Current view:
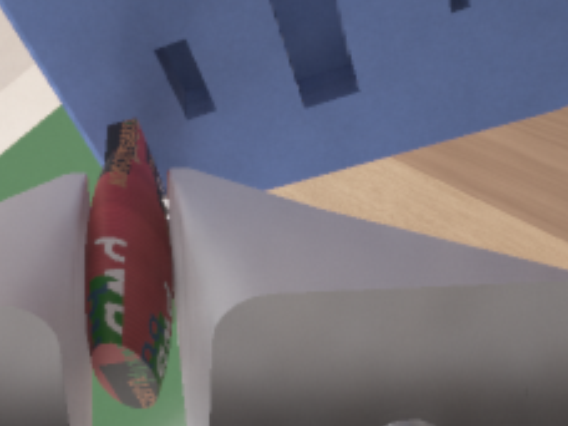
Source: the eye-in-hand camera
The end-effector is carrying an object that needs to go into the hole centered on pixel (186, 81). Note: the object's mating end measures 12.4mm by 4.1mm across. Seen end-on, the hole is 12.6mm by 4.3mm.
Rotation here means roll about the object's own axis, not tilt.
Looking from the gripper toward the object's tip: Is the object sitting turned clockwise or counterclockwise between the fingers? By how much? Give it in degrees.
counterclockwise, 16.6 deg
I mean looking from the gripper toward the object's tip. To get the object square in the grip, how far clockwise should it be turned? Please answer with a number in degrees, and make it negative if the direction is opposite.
16.6
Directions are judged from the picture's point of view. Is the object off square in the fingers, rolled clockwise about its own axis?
no
